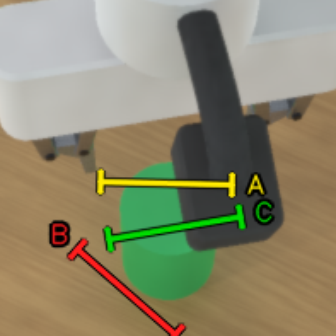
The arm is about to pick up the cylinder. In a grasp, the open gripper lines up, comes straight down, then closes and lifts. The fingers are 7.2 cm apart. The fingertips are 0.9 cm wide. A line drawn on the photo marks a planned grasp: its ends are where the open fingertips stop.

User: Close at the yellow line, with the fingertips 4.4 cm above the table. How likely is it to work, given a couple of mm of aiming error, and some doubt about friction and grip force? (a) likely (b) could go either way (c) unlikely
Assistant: c
